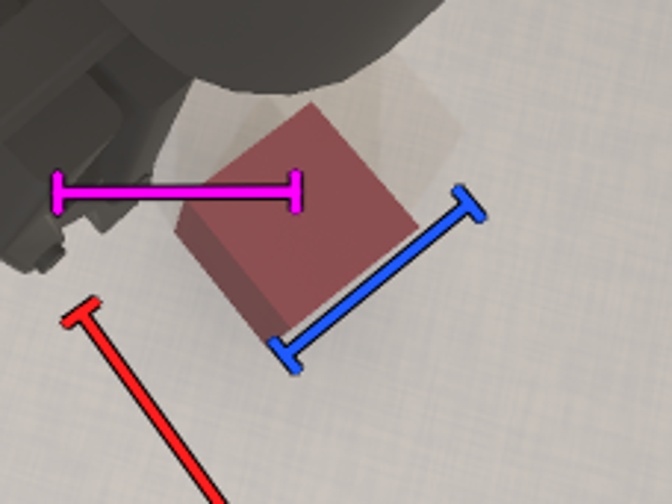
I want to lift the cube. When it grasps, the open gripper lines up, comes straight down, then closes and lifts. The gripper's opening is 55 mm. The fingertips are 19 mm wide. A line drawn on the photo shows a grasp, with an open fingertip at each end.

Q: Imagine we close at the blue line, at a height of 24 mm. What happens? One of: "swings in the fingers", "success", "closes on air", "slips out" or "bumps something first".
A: success
